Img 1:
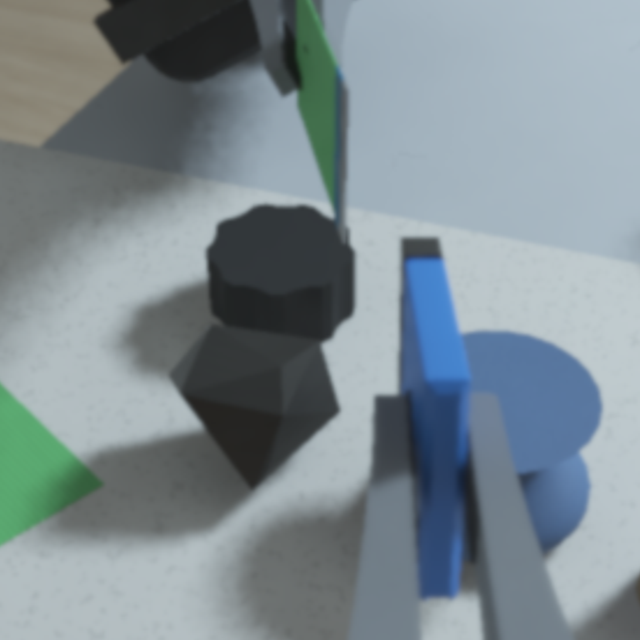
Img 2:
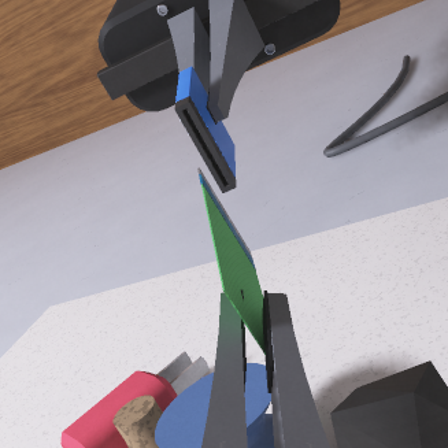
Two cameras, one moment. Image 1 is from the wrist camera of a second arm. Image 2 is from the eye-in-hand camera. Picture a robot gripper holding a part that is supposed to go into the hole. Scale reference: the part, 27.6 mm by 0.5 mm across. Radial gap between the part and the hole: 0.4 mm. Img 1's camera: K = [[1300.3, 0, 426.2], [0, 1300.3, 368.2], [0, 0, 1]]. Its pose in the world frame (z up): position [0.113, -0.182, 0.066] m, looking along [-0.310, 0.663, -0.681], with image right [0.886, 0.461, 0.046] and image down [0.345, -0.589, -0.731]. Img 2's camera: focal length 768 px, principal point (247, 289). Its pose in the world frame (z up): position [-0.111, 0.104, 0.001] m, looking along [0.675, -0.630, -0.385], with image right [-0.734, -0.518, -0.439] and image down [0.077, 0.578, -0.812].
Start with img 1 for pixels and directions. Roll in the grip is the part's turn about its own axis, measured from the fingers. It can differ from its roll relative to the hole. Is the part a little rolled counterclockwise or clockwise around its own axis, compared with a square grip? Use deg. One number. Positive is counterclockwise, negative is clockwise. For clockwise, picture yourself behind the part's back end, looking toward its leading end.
+30
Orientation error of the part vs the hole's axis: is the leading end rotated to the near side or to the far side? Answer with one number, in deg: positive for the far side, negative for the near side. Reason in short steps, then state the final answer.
Leading end at (345, 169)
50 mm back along its center line: (303, 57)
If it were straight, that would be at (334, 59)
The difference has a component of 6.6 px to the near side
At about 4.94 px/mm, that's 6.6 / 4.94 = 1.3 mm
Its back end leans asin(1.3 / 50) = 1° that way, so its leading end points to the far side
Answer: +1
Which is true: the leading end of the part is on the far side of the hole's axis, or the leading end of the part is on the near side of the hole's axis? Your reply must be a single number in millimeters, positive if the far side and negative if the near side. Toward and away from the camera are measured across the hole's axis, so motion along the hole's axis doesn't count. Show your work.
Img 1: leading end at (345, 169), hole at (417, 342)
Img 2: leading end at (225, 211), hole at (206, 149)
Let g be the gap along the axis, d the offset away from img 1's camera, and s the offset to the right in img 1
s ≈ -7.0 mm
In img 1 it looks 30.0 mm out along the axis: 0.55 g - 0.84 d - 0.03 s = 30.0
In img 2 it looks 15.3 mm out along the axis: 0.41 g + 0.84 d + 0.35 s = 15.3
Solving: g = 49.5 mm, d = -3.0 mm
Answer: -3.0
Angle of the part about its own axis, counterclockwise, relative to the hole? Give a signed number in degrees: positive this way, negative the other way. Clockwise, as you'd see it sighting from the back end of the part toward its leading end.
+1
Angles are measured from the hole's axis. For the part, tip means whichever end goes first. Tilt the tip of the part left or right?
Left
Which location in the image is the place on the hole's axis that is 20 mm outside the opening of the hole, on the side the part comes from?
(404, 268)
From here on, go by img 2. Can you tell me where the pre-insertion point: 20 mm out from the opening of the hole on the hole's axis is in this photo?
(205, 178)
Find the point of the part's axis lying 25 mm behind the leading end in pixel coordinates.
(236, 258)
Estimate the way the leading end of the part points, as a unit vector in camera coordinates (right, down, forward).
[-0.13, -0.51, 0.85]
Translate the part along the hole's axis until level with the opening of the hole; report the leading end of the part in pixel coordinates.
(224, 133)
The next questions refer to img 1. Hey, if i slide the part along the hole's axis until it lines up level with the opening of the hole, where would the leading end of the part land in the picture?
(362, 329)
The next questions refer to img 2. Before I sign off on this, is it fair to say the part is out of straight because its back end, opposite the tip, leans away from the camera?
No
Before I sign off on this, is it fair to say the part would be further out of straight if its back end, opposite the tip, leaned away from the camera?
No
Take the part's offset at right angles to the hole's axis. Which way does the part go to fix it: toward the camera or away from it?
Away from the camera, 5.5 mm.
